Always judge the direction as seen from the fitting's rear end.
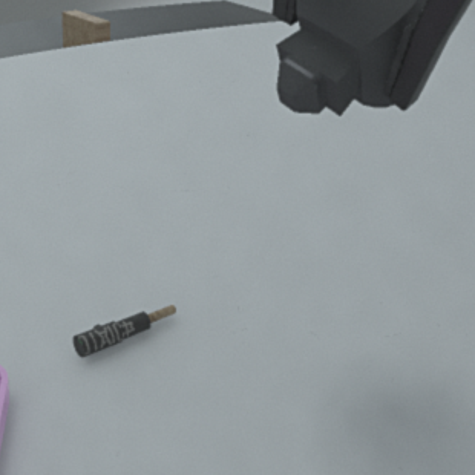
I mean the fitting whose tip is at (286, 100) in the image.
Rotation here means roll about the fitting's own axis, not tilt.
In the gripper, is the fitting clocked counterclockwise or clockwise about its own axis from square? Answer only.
clockwise

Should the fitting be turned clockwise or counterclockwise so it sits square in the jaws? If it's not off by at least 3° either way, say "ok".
counterclockwise
